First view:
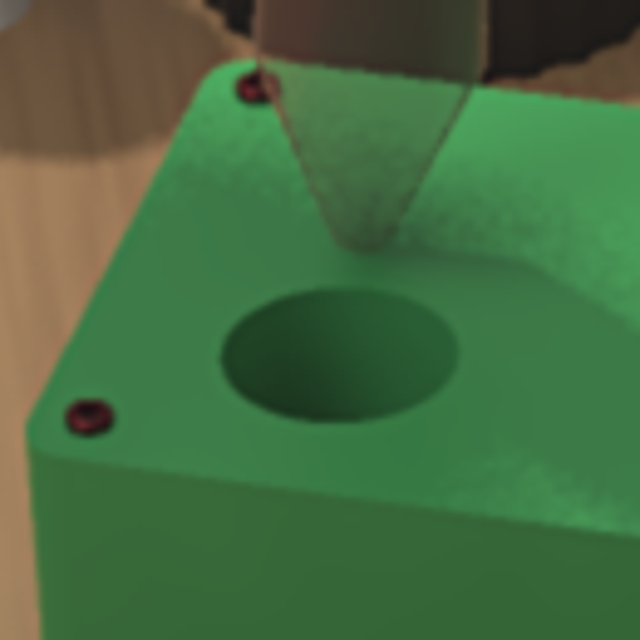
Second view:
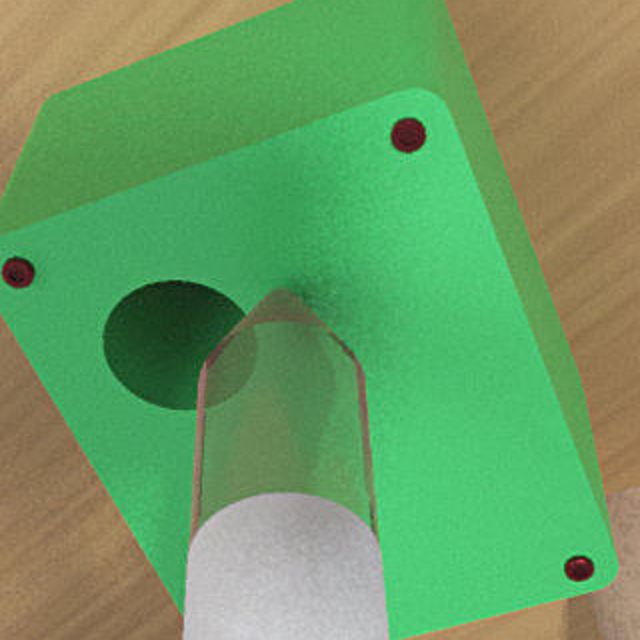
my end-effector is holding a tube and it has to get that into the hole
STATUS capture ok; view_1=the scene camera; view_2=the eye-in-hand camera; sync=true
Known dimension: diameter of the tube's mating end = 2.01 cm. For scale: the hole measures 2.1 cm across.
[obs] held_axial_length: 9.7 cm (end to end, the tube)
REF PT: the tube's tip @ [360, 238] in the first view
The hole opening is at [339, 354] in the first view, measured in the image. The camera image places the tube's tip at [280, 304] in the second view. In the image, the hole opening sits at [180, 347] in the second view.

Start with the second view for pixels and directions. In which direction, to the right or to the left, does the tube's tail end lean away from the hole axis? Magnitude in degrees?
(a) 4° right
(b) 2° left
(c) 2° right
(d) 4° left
a
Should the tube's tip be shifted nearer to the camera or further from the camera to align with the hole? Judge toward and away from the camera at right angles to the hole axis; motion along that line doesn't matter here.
further
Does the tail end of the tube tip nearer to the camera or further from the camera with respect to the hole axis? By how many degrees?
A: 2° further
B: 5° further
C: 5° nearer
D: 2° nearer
A
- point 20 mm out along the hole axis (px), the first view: [331, 155]
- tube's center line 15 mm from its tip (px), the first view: [367, 88]
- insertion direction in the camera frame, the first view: [0.02, 0.69, 0.72]
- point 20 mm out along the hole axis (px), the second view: [162, 436]
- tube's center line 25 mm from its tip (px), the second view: [282, 426]
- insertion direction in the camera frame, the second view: [0.07, -0.58, 0.81]
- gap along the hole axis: 1.6 mm
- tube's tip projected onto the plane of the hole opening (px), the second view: [281, 298]
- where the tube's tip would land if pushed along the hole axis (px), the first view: [361, 253]
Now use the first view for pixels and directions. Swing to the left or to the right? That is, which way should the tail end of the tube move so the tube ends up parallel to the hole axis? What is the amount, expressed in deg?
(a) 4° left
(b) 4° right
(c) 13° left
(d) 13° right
a
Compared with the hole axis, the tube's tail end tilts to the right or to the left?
right
